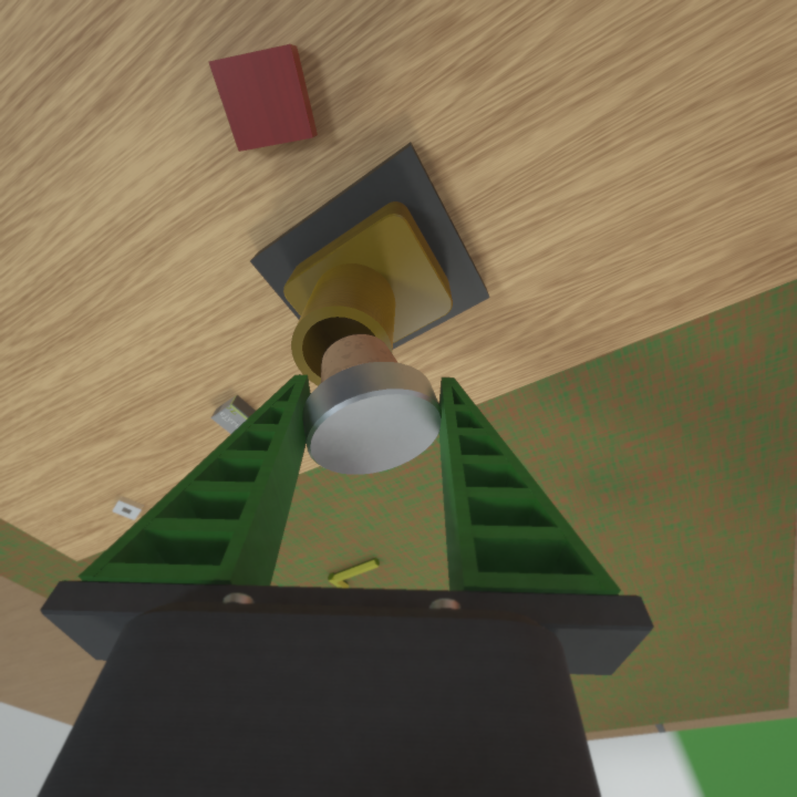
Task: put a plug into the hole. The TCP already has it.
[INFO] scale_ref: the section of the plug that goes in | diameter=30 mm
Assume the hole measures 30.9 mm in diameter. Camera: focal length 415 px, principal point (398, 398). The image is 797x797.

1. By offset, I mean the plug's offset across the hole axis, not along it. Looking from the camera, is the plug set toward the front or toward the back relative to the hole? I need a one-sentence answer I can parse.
It is set toward the front.

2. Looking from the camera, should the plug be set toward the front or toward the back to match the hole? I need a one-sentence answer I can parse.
It should be set toward the back.

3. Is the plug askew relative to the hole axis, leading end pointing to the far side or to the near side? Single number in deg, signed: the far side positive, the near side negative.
-9

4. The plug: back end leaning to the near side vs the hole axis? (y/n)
no
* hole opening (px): (341, 352)
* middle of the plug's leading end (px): (356, 360)
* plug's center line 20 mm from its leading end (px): (368, 403)
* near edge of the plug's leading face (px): (364, 334)
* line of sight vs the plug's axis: 46 degrees
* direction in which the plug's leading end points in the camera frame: [-0.25, -0.75, 0.61]
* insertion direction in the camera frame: [0.02, -0.60, 0.80]
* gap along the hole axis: 16 mm
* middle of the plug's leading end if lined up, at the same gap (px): (335, 375)
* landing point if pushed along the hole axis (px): (360, 338)
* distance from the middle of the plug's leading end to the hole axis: 10 mm
